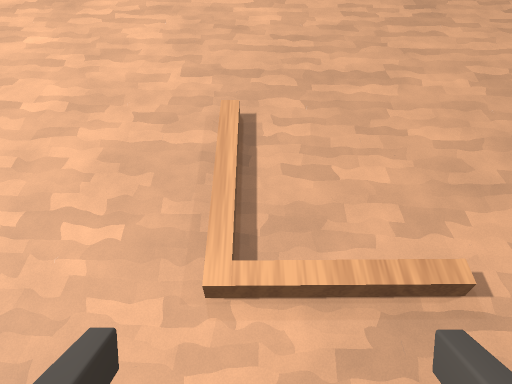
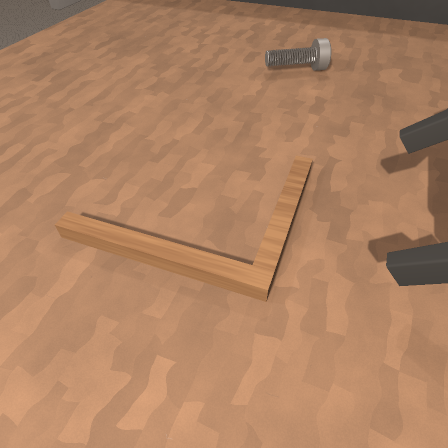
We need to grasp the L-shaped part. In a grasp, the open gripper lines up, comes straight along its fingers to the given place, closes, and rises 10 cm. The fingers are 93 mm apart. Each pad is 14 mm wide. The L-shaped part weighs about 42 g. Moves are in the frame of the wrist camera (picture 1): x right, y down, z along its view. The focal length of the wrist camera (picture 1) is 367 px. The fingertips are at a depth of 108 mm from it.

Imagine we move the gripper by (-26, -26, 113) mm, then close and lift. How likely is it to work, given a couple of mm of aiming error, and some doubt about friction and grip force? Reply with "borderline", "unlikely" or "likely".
borderline

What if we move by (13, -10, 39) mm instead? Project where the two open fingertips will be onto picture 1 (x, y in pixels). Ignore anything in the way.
(186, 282) and (417, 282)

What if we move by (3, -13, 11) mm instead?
(138, 293) and (424, 295)
